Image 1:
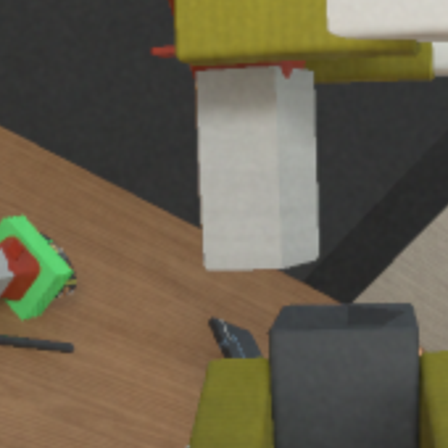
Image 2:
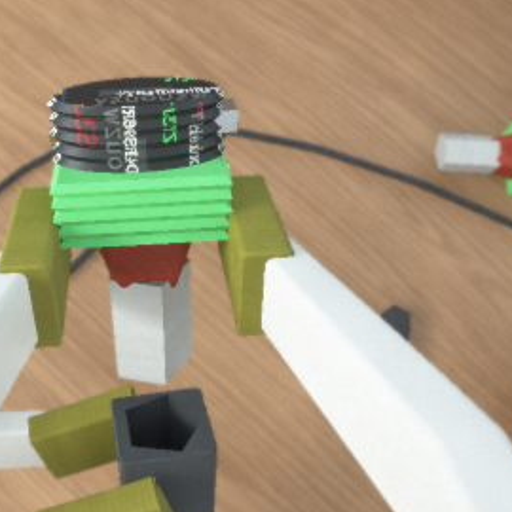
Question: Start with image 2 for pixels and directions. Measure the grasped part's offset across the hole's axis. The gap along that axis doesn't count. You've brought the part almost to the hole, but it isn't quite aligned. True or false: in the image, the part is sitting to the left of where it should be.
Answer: True

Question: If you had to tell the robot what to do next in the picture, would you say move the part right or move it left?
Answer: I'd say move it right.

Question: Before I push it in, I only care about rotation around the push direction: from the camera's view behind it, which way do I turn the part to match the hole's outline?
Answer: Counterclockwise

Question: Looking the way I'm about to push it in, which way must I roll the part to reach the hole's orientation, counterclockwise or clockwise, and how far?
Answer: Counterclockwise, 6°.

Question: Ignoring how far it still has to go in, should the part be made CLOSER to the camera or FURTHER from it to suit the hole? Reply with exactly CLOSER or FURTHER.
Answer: CLOSER
